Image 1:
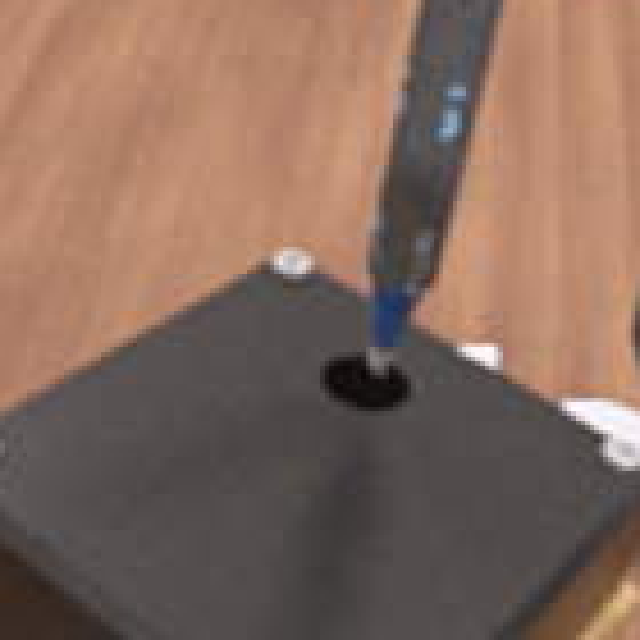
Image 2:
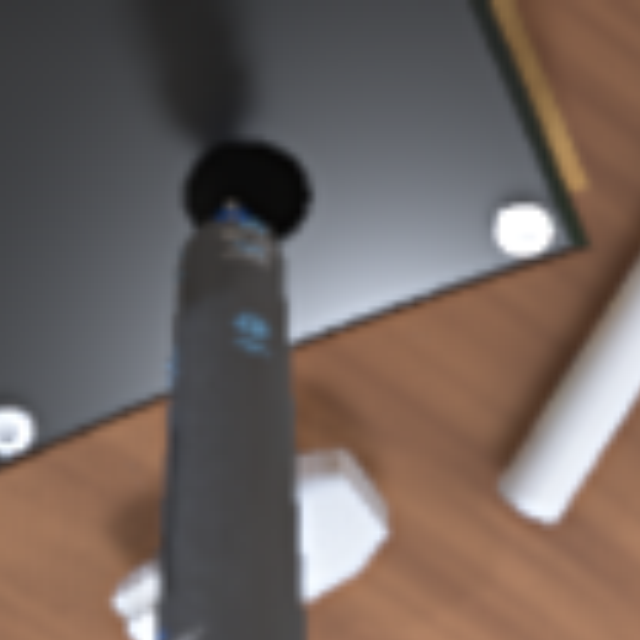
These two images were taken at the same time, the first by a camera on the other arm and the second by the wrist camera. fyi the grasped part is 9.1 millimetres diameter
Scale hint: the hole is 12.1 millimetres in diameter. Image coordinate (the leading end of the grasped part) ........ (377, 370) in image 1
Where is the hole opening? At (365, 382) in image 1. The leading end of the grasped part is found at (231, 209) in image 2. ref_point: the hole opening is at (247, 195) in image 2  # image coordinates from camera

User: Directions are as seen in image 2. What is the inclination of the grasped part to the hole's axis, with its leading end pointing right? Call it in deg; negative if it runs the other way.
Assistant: 0

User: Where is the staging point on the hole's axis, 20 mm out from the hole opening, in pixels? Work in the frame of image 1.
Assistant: (395, 253)

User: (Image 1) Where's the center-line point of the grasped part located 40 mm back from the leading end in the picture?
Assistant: (442, 88)

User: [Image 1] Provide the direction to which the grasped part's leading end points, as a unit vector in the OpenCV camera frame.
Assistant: [-0.13, 0.81, 0.58]

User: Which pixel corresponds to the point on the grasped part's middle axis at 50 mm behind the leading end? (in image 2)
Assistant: (230, 445)

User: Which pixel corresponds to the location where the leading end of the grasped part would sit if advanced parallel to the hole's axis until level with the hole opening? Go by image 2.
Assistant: (231, 198)

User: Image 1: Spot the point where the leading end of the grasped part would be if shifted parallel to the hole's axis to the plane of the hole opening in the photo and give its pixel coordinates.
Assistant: (373, 388)

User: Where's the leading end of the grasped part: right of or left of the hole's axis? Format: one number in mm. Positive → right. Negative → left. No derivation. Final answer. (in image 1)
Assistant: 1.1
